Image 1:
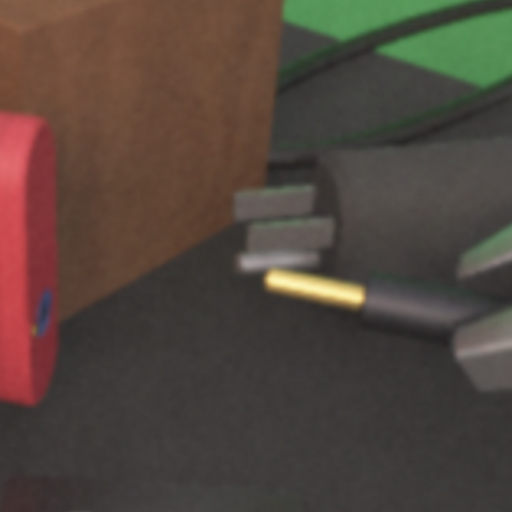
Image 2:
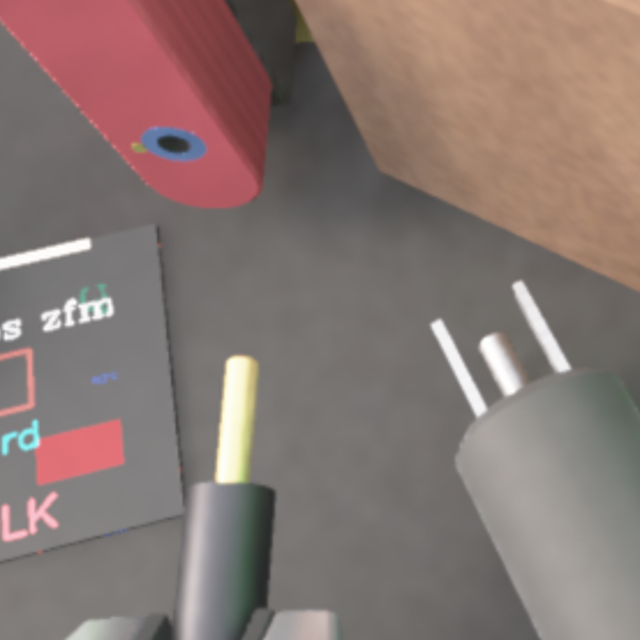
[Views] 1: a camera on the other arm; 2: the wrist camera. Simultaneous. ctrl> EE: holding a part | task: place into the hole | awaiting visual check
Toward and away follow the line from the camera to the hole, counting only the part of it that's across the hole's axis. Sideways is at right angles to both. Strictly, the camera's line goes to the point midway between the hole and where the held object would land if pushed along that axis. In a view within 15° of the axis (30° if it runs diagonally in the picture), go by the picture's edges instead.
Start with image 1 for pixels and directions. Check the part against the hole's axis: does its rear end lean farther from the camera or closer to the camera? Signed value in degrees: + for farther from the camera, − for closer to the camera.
0

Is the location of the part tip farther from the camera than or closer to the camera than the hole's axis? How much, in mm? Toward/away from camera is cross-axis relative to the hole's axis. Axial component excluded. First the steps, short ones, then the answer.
Image 1: tip at (266, 278), hole at (44, 312)
Image 2: tip at (243, 359), hole at (174, 144)
Let g be the gap along the axis, d the offset away from image 1's camera, and s the offset downward in image 1
s ≈ -12.8 mm
In image 1 it looks 39.3 mm out along the axis: 0.97 g + 0.25 d + 0.01 s = 39.3
In image 2 it looks 11.3 mm across the axis (right is positive): 0.98 d - 0.18 s = 11.3
Solving: g = 38.3 mm, d = 9.2 mm
Answer: Farther, 9.2 mm
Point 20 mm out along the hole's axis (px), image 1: (151, 331)
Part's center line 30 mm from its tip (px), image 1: (431, 312)
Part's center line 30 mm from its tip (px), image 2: (223, 586)
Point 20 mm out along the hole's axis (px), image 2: (159, 261)
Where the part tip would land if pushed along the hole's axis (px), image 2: (263, 120)
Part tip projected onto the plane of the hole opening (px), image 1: (67, 246)

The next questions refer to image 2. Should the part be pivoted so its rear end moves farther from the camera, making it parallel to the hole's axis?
No

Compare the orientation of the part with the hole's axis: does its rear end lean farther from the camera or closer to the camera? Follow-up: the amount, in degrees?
Farther, 3°
